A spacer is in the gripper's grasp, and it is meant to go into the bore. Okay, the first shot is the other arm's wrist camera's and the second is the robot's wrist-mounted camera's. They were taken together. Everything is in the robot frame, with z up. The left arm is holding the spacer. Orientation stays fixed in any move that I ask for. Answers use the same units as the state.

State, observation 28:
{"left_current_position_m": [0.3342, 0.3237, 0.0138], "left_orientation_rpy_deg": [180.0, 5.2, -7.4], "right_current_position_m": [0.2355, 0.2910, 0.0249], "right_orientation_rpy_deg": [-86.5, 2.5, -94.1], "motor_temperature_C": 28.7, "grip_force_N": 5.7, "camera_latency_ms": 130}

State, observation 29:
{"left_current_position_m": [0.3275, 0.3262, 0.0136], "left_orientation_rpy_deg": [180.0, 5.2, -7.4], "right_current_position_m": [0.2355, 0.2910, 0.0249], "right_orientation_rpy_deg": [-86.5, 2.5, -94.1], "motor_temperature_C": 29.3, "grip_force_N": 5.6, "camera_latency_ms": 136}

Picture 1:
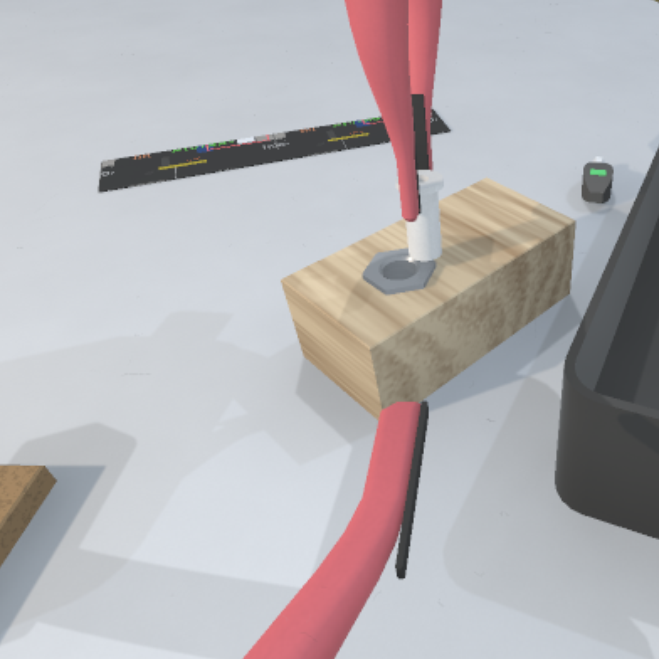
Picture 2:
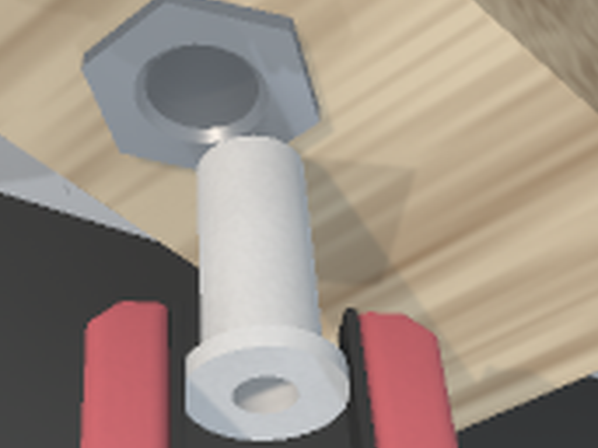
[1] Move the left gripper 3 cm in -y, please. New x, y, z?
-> [0.3275, 0.2962, 0.0136]

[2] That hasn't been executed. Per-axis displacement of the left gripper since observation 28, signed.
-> [-0.0067, 0.0025, -0.0002]

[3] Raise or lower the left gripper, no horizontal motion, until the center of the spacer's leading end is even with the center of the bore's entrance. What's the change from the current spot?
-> [0.0000, 0.0000, -0.0022]
